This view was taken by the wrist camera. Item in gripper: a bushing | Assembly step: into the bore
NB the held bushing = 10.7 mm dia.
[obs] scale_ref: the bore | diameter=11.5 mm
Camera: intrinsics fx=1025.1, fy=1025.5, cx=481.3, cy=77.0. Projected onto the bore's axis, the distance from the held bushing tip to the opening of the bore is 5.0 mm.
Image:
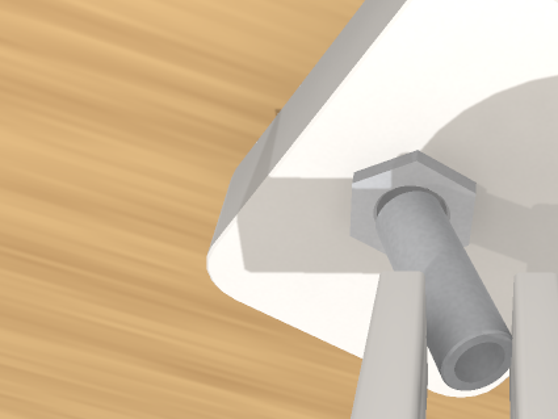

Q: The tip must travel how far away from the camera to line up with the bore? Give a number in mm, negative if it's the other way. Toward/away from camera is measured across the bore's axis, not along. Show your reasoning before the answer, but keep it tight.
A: Tip at (408, 219), bore at (411, 215)
Gap along the axis ≈ 5.0 mm
Pushed straight in, it lands at (410, 197)
Its miss has a component of 17.3 px towards the camera
Scale that way ≈ 4.67 px/mm
Offset = 17.3 / 4.67 = 3.7 mm
=> 3.7
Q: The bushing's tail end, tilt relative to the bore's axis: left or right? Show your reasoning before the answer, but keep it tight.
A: Tip at (408, 219)
30 mm back along its center line: (477, 357)
If it were straight, that would be at (394, 375)
The difference has a component of 81.1 px right
At about 7.58 px/mm, that's 81.1 / 7.58 = 10.7 mm
Its tail end leans asin(10.7 / 30) = 21° that way, so its tip points left
=> Right
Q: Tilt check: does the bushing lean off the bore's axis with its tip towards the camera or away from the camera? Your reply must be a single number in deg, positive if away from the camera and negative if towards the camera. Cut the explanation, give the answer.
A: 4
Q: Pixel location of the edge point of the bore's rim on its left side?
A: (376, 212)
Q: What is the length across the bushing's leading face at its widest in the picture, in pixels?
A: 69 px
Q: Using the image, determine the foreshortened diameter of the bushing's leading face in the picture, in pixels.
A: 51 px
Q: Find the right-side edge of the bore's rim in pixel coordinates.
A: (447, 217)
